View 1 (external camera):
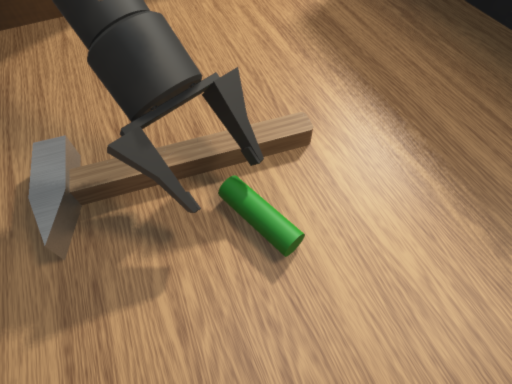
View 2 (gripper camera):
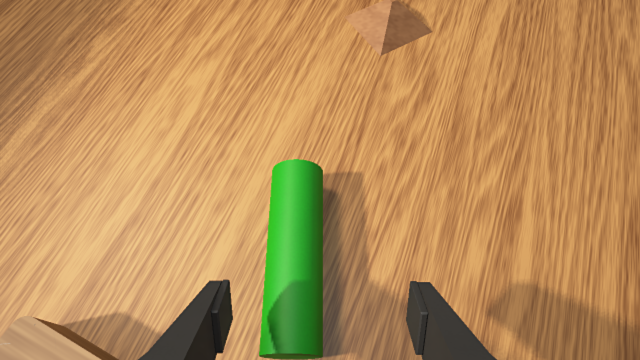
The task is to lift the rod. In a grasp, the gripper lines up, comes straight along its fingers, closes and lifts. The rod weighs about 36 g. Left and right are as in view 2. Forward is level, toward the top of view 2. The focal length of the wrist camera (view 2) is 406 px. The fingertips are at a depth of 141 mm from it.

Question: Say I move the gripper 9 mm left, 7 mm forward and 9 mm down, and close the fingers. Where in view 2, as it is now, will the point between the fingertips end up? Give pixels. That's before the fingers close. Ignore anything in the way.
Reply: (294, 285)

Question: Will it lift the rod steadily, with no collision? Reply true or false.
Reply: false

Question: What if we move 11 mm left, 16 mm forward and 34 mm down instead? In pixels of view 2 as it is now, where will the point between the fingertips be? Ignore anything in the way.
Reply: (293, 279)

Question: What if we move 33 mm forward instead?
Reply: (319, 211)

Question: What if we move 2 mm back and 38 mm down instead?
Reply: (319, 324)

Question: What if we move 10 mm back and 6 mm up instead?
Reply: (319, 328)
